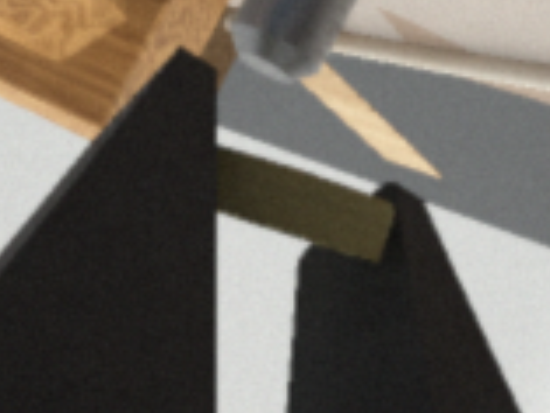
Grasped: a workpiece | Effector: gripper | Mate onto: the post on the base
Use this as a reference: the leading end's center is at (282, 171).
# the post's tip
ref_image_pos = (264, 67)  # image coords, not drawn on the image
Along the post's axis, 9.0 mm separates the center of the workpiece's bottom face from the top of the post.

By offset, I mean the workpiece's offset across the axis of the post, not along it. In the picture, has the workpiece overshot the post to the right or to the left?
It has overshot to the right.

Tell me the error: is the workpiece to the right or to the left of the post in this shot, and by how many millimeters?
To the right, 5.9 millimeters

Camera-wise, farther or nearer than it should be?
Nearer

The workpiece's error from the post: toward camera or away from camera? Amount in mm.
Toward camera, 6.6 mm.

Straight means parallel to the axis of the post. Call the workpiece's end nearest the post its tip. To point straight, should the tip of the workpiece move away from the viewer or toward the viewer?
away

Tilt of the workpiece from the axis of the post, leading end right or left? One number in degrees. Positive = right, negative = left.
-10

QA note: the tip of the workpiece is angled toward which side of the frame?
Left

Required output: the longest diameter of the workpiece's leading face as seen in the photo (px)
237 px

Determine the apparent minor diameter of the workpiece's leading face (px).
15 px

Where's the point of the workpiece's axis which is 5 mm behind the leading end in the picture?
(265, 225)

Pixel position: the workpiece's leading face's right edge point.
(394, 208)

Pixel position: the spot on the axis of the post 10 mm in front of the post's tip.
(216, 159)

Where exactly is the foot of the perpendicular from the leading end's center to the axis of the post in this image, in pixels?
(220, 150)

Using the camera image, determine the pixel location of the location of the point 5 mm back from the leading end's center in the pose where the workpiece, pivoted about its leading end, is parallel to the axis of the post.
(257, 221)

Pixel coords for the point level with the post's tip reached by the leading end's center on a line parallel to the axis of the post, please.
(328, 83)

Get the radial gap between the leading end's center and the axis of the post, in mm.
8.9 mm
